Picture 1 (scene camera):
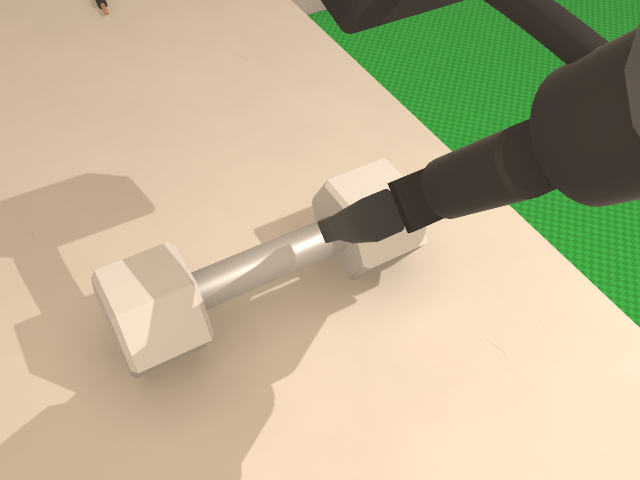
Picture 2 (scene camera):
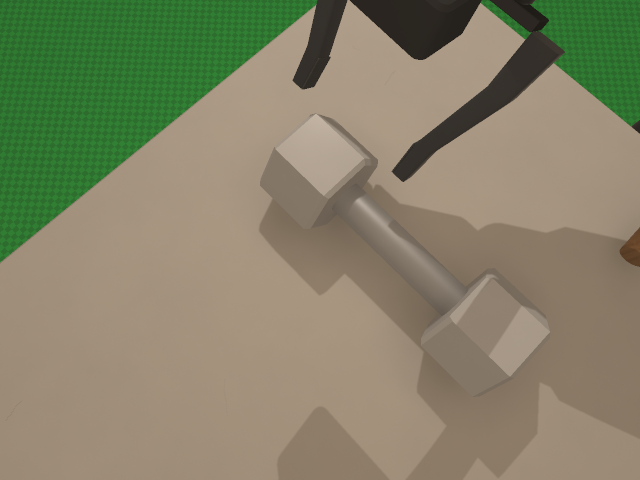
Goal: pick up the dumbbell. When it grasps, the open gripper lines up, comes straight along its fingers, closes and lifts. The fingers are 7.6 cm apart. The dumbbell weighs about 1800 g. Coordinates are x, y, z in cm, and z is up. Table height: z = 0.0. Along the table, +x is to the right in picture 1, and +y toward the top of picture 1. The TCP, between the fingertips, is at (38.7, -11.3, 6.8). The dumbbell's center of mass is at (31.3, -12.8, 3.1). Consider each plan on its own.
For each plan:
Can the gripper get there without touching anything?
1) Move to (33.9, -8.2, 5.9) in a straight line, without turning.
No.
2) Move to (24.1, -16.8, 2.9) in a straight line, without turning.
No.
